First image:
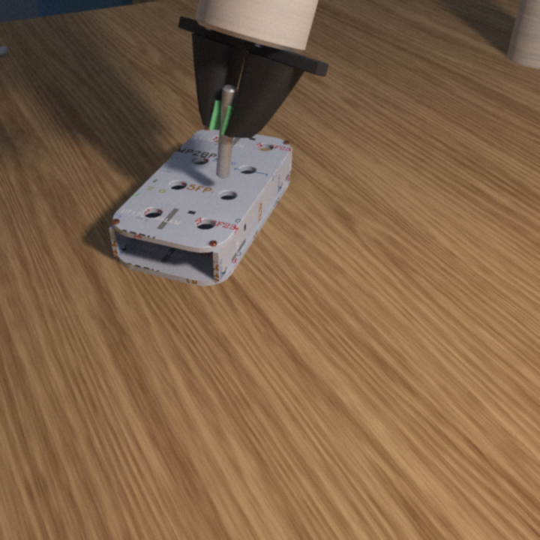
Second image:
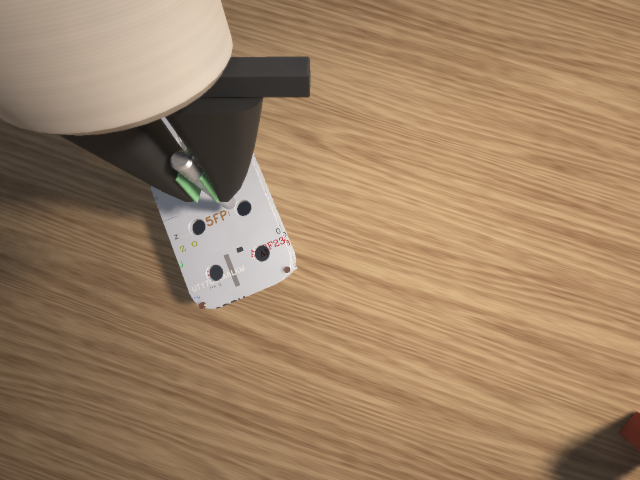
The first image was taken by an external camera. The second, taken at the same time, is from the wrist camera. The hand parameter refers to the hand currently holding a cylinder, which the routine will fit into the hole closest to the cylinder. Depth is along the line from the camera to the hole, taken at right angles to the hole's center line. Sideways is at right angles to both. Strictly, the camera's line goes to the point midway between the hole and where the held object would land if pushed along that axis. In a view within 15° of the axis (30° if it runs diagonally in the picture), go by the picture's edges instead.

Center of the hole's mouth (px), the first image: (227, 194)
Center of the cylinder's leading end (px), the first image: (222, 175)
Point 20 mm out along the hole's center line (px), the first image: (227, 163)
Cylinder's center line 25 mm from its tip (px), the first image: (226, 134)
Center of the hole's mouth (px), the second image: (242, 207)
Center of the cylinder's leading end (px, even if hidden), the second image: (229, 203)
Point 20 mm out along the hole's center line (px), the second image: (229, 199)
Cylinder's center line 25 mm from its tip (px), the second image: (211, 187)
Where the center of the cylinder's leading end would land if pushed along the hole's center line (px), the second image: (236, 207)
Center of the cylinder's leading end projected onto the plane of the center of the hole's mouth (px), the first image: (223, 192)
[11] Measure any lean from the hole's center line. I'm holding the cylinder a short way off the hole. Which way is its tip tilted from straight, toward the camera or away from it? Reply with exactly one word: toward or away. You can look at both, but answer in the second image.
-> away
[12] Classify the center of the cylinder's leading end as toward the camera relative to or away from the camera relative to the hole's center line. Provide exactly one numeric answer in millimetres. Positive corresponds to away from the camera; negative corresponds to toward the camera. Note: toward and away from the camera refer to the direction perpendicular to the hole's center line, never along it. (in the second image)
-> 3.5
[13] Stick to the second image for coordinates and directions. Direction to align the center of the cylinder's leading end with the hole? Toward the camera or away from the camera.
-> Toward
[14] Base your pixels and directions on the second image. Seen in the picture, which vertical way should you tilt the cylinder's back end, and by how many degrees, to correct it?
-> Down, 5°
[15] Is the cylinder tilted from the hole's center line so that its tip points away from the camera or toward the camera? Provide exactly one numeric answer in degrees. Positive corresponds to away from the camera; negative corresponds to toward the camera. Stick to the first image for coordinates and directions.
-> 1
